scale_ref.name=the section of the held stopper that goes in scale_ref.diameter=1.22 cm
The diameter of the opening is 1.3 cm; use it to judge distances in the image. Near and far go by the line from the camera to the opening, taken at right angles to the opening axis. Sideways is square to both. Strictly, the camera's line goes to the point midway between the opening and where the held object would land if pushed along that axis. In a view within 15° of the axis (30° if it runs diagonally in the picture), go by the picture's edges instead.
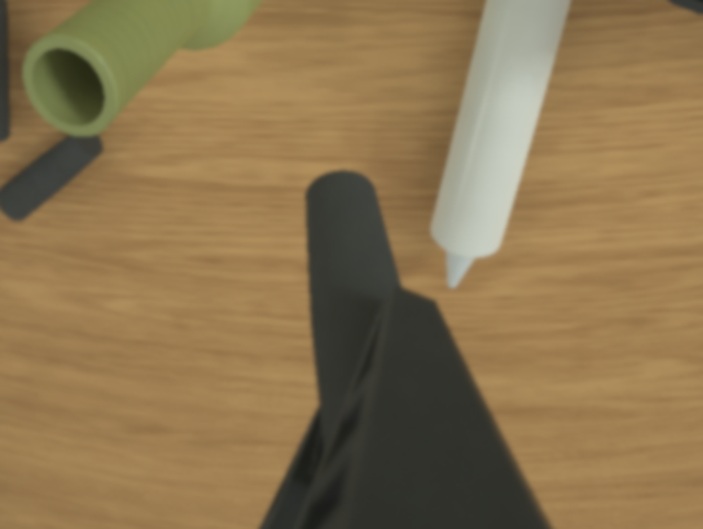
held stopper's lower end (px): [340, 195]

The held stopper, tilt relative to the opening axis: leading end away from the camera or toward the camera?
toward

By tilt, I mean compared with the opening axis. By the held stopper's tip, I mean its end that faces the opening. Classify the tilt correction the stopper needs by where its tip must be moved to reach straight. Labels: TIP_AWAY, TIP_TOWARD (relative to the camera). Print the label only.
TIP_AWAY
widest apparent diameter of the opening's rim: 85 px
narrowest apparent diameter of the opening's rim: 63 px
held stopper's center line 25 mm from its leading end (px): [363, 338]
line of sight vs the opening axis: 39 deg
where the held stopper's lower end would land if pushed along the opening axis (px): [344, 182]
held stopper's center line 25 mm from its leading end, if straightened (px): [307, 308]
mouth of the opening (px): [67, 87]
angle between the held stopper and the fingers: 19 deg

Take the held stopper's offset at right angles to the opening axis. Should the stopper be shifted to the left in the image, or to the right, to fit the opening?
It should be shifted to the left.

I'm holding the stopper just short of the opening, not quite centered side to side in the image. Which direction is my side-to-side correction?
Leftward.

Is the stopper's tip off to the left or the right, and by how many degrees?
The left, 19°

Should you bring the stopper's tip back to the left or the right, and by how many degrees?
The right, 19°
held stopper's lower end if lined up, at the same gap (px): [56, 98]
